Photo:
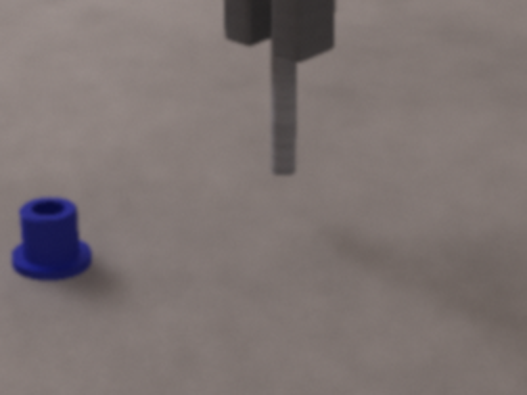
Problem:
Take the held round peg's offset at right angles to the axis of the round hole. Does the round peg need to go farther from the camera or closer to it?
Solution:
Closer to the camera, by 15 mm.
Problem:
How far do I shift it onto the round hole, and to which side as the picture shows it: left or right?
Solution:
42 mm to the left
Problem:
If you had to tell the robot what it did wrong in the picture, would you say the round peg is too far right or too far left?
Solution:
I'd say it's too far right.
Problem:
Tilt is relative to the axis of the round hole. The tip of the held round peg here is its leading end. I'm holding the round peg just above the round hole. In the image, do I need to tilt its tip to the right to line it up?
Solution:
No
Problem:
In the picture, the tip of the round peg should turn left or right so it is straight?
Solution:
left
